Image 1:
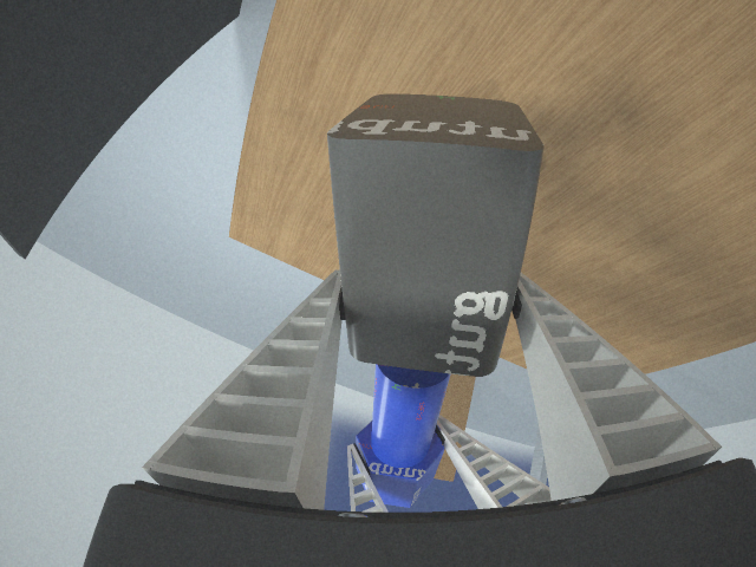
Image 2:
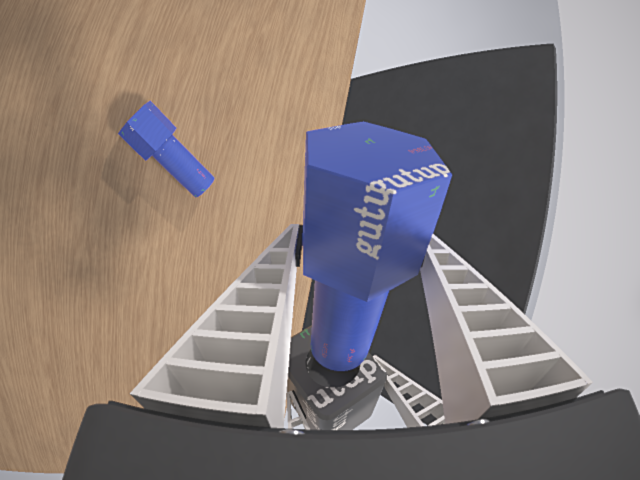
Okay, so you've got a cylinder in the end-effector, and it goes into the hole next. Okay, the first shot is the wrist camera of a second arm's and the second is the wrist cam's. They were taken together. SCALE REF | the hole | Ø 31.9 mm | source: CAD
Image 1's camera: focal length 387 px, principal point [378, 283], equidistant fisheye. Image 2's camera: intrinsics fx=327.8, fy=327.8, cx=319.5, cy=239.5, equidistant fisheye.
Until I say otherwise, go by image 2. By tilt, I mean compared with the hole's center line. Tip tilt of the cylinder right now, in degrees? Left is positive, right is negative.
+4°
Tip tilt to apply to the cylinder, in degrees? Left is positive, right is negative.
-4°
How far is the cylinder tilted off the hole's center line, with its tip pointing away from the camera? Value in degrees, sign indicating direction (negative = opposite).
-1
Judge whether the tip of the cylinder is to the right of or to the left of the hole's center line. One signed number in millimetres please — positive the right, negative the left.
3.1
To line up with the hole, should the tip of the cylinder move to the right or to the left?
left
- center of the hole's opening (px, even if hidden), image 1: [424, 315]
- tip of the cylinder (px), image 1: [414, 357]
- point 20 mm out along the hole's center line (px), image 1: [421, 352]
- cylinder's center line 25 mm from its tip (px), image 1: [408, 395]
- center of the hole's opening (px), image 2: [333, 362]
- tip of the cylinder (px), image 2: [339, 345]
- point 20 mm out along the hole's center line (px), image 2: [333, 346]
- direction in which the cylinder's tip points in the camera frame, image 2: [-0.06, 0.75, 0.66]
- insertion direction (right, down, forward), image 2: [0.01, 0.74, 0.67]
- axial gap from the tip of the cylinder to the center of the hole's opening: 21.3 mm
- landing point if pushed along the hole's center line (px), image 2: [338, 362]
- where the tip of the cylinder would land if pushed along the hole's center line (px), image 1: [417, 318]
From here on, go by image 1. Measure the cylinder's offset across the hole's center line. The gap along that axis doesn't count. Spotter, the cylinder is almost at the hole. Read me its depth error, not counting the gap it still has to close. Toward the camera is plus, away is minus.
+1.7 mm
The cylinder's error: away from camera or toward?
Toward the camera.
